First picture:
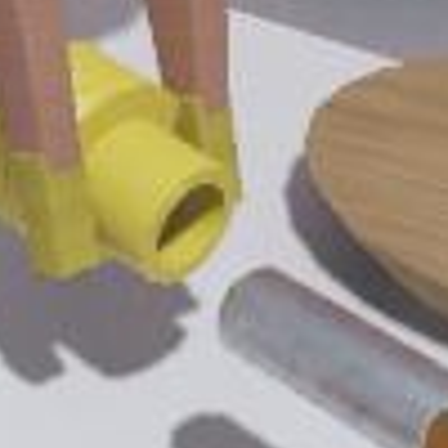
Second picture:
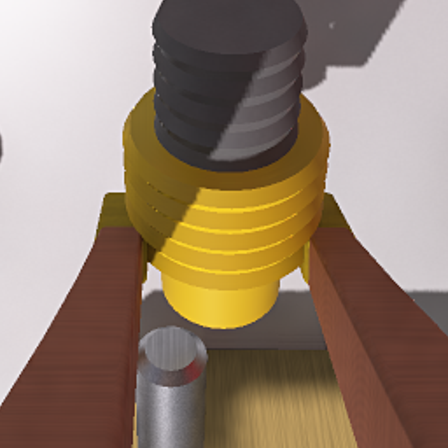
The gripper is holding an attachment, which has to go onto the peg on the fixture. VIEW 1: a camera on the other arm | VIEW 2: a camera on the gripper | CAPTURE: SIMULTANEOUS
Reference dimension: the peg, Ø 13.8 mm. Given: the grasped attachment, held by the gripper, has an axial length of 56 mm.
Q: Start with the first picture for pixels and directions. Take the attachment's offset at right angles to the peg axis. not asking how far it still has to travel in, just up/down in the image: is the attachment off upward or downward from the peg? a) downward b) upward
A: b
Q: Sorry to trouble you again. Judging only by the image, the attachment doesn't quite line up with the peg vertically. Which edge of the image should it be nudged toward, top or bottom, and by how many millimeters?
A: Bottom, 5.9 mm
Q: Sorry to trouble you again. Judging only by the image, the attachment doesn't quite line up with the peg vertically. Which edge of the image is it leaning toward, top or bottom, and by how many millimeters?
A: Top, 5.9 mm
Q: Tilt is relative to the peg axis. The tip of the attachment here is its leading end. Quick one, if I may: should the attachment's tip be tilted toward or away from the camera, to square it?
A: Toward
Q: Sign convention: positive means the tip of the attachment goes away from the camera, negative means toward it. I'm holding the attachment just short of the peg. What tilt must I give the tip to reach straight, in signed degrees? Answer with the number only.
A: -2
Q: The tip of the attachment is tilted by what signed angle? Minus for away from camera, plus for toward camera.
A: -2°
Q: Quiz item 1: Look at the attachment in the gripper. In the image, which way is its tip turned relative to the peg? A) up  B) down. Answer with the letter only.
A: B
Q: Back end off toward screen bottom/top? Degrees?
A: Toward screen top, 2°
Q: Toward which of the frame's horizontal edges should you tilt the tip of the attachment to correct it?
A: Toward the top edge
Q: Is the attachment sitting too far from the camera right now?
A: Yes
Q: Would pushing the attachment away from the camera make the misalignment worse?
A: Yes
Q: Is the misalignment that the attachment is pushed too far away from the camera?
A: Yes
